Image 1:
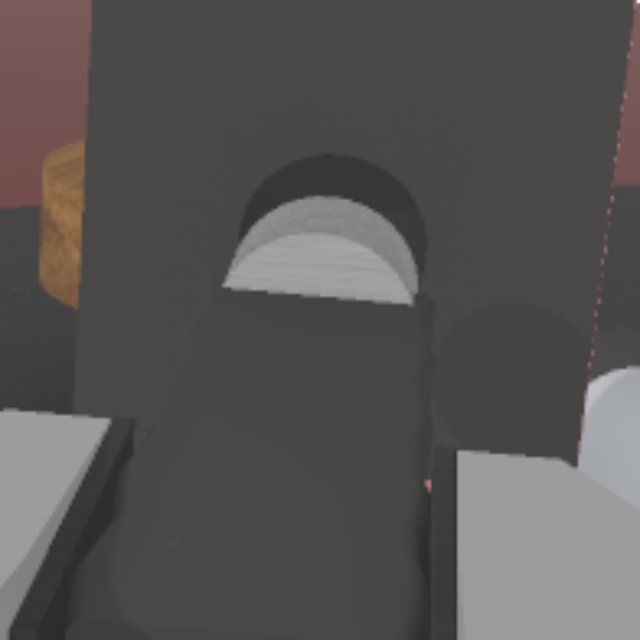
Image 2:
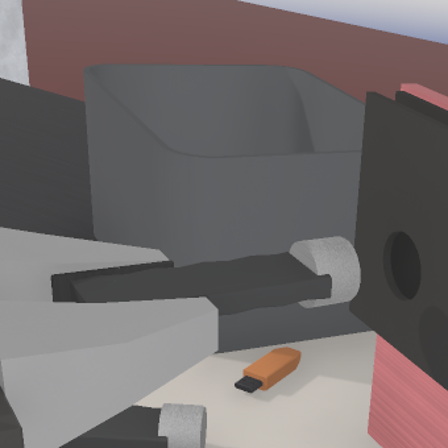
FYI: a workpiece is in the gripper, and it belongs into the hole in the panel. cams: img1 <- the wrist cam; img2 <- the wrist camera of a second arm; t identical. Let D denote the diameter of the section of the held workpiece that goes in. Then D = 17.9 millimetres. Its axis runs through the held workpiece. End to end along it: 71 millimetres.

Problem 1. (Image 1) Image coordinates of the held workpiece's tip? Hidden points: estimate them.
[325, 284]
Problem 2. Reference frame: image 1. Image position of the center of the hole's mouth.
[332, 246]
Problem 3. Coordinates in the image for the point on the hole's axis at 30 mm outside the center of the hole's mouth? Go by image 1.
[310, 341]
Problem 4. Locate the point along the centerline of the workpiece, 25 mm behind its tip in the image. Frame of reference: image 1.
[303, 380]
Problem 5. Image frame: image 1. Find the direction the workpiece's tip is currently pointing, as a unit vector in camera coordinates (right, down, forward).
[-0.01, -0.26, 0.96]
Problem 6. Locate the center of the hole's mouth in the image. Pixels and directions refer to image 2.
[401, 266]
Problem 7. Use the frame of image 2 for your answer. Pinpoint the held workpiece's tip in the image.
[344, 268]
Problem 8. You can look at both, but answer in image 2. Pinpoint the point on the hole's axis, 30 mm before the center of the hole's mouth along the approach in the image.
[308, 279]
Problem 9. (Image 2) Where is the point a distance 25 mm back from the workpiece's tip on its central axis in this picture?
[261, 281]
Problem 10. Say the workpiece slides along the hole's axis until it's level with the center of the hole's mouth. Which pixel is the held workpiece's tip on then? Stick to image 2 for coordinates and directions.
[402, 260]
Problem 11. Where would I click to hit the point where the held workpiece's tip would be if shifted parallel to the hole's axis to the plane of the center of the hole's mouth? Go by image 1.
[337, 229]
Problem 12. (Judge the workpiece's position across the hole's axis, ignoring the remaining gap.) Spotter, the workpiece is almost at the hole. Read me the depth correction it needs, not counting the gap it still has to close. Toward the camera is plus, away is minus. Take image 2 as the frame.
-1.2 mm
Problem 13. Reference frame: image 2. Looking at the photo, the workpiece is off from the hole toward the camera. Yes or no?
Yes
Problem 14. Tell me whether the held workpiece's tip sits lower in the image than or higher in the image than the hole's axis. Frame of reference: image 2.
Higher
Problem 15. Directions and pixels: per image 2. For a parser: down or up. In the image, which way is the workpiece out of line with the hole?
up
